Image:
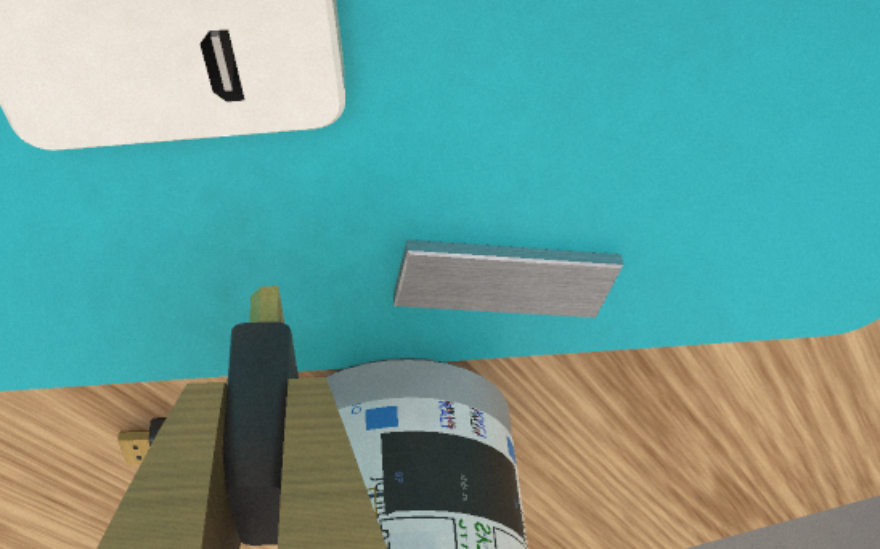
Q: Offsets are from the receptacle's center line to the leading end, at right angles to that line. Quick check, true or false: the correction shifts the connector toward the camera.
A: True
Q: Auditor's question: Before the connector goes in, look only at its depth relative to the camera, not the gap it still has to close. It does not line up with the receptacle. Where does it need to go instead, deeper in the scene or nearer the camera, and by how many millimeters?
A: Nearer the camera, 12.2 mm
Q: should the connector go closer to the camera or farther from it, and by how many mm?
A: closer to the camera, 12.2 mm
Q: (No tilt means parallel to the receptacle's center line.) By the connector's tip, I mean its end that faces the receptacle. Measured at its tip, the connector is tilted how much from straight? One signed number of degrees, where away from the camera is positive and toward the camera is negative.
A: +3°
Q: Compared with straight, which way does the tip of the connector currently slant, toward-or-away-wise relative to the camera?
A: Away from the camera
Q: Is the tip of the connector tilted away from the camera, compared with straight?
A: Yes
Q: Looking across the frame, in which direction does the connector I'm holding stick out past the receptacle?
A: To the right.
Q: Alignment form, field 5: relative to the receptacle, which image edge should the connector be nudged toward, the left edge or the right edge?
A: Left edge
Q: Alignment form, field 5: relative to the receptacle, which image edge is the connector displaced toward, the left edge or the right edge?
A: Right edge
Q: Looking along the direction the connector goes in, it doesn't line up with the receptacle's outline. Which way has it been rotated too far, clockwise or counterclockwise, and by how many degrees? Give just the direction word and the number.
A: clockwise 3
